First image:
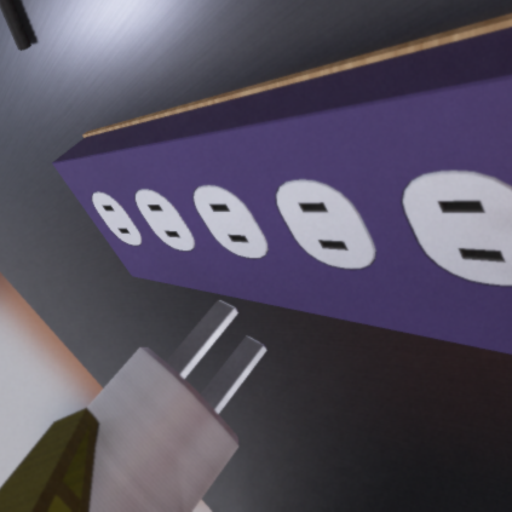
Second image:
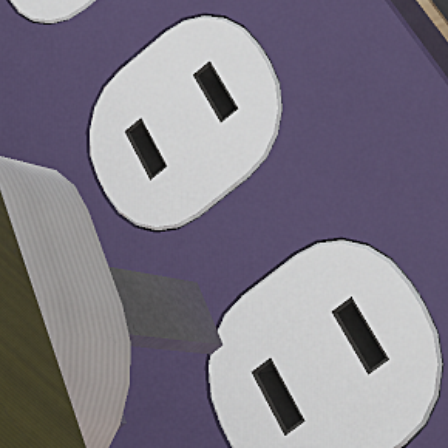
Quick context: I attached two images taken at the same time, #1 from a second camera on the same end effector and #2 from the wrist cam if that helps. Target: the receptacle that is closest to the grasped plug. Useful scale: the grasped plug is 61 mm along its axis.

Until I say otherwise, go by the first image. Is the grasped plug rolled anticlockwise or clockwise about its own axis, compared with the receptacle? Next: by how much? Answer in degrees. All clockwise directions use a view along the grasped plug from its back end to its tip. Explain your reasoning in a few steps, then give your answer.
Across its tip, its midline runs from [227, 302] to [258, 343]
Matched to the receptacle, that would run from [227, 302] to [258, 343]
So it's rolled about 0°
So: 0°
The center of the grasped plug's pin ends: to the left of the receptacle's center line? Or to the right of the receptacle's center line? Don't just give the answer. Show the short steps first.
Tip at [243, 323], receptacle at [323, 226]
Gap along the axis ≈ 34.0 mm
Pushed straight in, it lands at [312, 225]
Its miss has a component of 9.6 px to the left
Scale that way ≈ 4.01 px/mm
Offset = 9.6 / 4.01 = 2.4 mm
So: Left
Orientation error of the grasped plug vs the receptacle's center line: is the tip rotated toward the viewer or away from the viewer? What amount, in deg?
Toward, 11°
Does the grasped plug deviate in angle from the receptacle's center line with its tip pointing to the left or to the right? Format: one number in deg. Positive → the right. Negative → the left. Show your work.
Tip at [243, 323]
30 mm back along its center line: [151, 437]
If it were straight, that would be at [159, 443]
The difference has a component of 10.0 px to the left
At about 5.36 px/mm, that's 10.0 / 5.36 = 1.9 mm
Its back end leans asin(1.9 / 30) = 4° that way, so its tip points to the right
So: +4
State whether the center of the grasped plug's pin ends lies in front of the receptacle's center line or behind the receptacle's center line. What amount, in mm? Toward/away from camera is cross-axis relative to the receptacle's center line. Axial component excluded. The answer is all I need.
Behind, 2.3 mm
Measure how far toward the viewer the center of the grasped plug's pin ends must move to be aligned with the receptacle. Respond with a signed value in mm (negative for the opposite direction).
+2.3
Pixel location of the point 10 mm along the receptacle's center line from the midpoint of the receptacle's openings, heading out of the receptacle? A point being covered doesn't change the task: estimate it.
[305, 252]
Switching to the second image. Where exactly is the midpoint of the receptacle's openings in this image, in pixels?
[318, 366]
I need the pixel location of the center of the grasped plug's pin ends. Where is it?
[159, 357]
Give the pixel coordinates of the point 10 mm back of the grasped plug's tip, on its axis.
[85, 350]
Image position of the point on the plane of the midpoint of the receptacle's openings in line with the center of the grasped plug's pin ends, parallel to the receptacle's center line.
[305, 338]
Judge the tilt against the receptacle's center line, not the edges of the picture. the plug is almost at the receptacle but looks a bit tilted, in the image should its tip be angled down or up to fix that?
its tip should be angled up.
